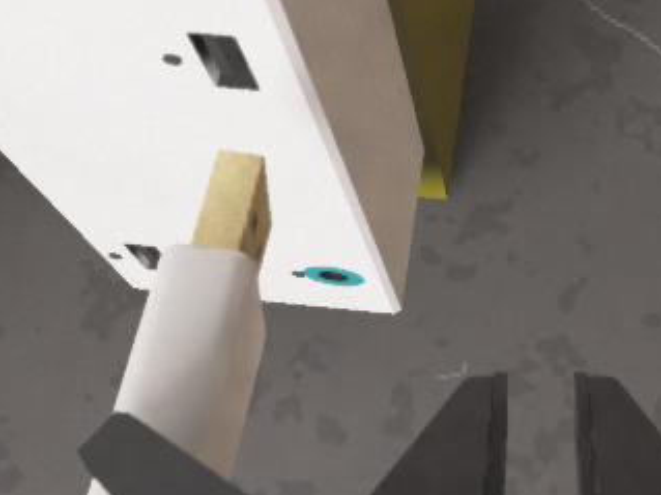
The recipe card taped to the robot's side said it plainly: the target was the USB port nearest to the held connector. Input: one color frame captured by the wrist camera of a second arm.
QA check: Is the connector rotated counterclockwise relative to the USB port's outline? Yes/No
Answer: No
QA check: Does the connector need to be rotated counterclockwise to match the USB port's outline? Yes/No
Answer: Yes
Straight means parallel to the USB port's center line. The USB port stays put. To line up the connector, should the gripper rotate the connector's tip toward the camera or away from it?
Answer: Rotate the tip 14° toward the camera.
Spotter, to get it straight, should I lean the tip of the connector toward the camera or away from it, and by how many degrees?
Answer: Toward the camera, 14°
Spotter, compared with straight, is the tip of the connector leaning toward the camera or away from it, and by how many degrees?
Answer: Away from the camera, 14°
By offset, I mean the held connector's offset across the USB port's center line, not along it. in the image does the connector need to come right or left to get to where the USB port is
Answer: left
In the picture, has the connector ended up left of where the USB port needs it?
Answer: No
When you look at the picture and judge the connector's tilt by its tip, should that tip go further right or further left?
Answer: The tip should go further left.
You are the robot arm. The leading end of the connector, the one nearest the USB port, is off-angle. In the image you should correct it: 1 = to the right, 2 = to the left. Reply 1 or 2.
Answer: 2
